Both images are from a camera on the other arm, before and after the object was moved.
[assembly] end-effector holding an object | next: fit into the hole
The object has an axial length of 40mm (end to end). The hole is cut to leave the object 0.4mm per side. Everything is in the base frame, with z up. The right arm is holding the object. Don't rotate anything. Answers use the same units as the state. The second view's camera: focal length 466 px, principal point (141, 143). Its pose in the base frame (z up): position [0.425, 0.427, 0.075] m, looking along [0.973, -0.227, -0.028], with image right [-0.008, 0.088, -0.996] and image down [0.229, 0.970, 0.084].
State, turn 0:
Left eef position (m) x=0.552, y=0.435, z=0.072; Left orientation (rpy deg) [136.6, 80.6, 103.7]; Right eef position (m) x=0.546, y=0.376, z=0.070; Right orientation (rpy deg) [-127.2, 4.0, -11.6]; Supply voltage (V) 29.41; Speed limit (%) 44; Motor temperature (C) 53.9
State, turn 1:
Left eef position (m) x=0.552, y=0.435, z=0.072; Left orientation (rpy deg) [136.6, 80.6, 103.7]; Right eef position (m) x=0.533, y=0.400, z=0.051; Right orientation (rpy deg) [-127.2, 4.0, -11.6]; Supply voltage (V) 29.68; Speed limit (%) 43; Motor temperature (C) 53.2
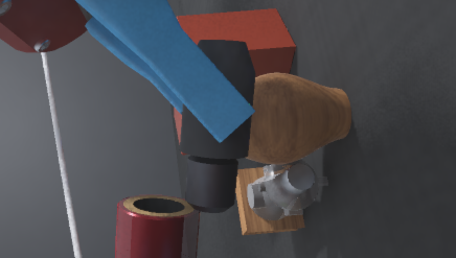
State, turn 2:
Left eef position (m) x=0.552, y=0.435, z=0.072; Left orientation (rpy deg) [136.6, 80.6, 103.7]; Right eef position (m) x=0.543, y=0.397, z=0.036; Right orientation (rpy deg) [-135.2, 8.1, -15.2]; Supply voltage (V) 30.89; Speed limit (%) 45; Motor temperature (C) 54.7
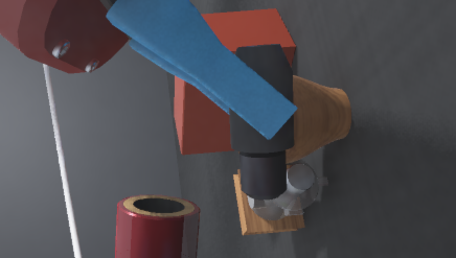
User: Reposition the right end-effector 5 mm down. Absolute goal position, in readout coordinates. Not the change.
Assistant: x=0.543, y=0.397, z=0.031
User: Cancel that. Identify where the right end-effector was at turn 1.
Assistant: x=0.533, y=0.400, z=0.051
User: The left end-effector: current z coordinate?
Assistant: 0.072
